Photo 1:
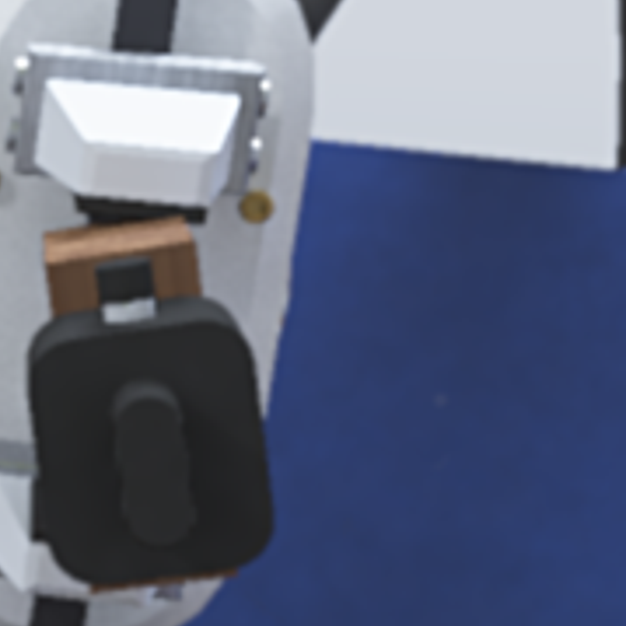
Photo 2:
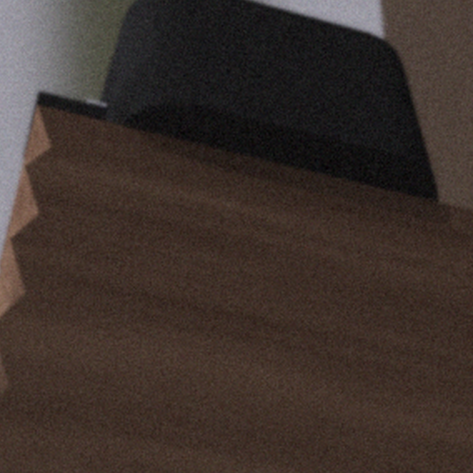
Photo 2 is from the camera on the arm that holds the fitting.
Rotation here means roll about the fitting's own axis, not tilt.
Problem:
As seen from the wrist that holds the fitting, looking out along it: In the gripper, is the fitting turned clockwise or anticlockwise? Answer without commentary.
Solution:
Clockwise
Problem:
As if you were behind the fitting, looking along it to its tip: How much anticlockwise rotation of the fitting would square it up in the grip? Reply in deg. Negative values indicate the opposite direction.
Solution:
15
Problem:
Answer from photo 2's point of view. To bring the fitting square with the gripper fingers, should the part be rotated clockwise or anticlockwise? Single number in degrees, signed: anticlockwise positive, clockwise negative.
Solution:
15
